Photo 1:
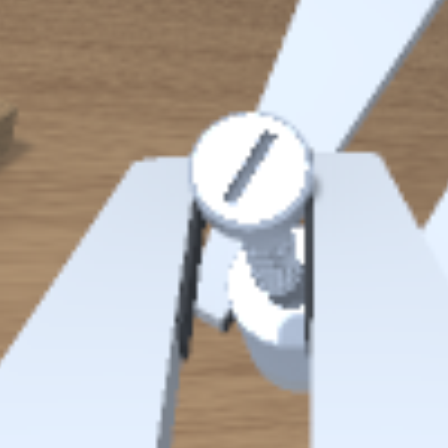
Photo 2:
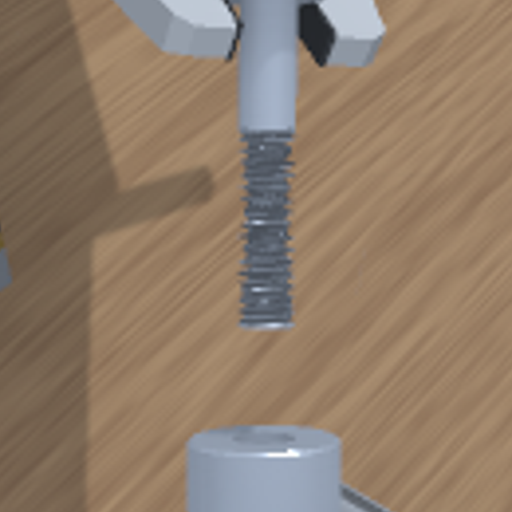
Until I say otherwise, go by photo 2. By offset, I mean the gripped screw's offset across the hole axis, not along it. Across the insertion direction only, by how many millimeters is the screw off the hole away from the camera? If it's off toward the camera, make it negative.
+2 mm
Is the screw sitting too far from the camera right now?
Yes
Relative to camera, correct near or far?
Near
